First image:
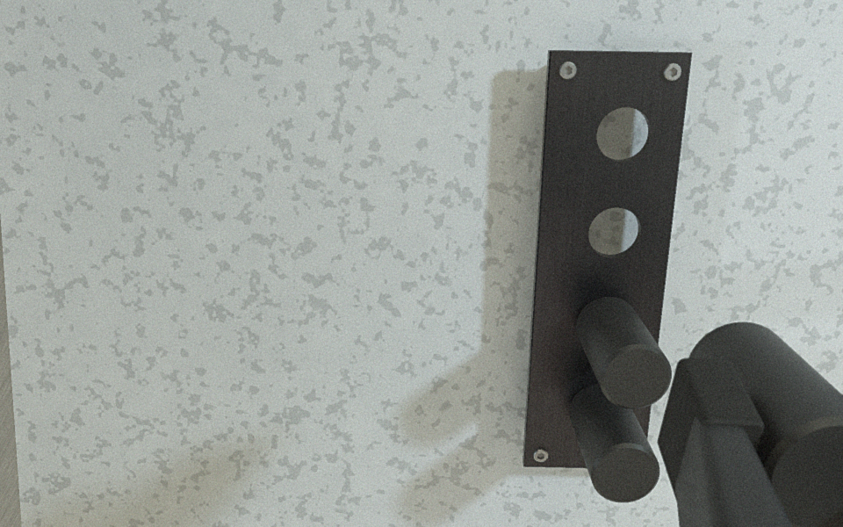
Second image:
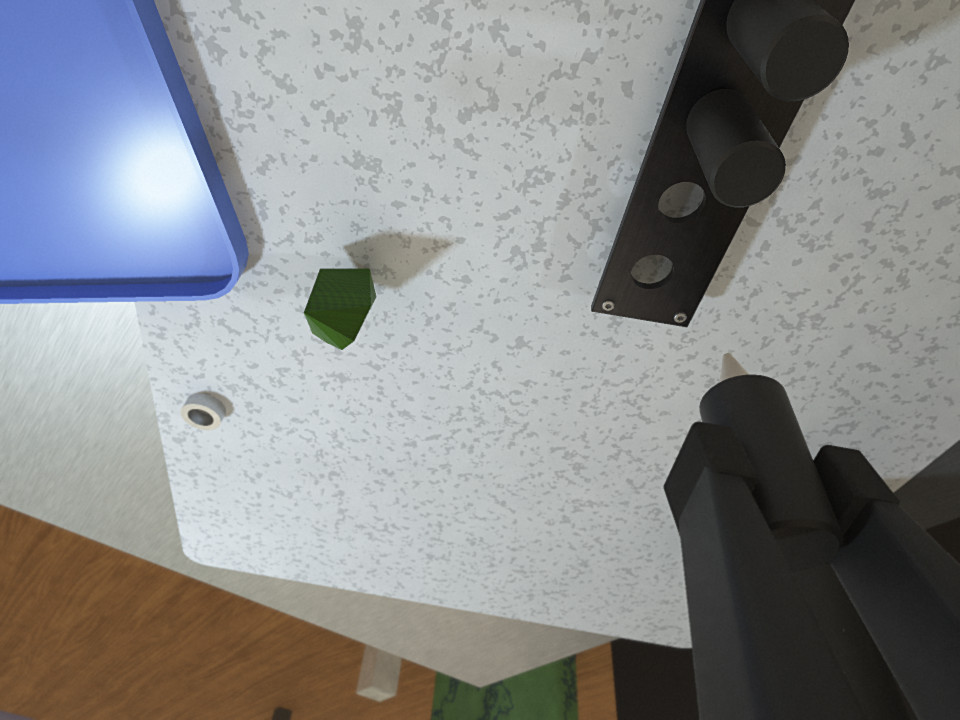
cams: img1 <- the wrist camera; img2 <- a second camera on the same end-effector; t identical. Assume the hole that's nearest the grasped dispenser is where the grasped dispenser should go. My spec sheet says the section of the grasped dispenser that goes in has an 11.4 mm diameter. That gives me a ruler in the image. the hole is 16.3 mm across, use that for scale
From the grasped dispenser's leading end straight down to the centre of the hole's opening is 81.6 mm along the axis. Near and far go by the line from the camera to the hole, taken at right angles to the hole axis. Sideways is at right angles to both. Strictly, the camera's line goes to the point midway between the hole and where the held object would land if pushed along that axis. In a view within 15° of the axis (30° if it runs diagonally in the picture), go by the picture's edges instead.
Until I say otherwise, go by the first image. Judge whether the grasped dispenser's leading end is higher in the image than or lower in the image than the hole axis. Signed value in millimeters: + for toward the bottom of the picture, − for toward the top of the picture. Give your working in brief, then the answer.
Tip at (708, 337), hole at (614, 233)
Gap along the axis ≈ 81.6 mm
Pushed straight in, it lands at (622, 235)
Its miss has a component of 1.8 px toward the bottom of the picture
Scale that way ≈ 3.1 px/mm
Offset = 1.8 / 3.1 = 0.6 mm
Final answer: 0.6
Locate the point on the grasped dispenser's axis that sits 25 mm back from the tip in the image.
(753, 388)
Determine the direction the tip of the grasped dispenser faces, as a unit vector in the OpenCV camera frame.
[0.02, -0.29, 0.96]
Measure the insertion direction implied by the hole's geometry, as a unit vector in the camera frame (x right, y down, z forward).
[0.02, -0.31, 0.95]
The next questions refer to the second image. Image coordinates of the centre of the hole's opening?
(681, 203)
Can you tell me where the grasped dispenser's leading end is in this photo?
(727, 356)
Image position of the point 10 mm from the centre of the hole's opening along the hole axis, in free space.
(686, 217)
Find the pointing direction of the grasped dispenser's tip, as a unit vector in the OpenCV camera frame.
[0.07, -0.69, 0.72]
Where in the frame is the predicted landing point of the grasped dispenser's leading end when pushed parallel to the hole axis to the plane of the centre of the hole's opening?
(676, 200)
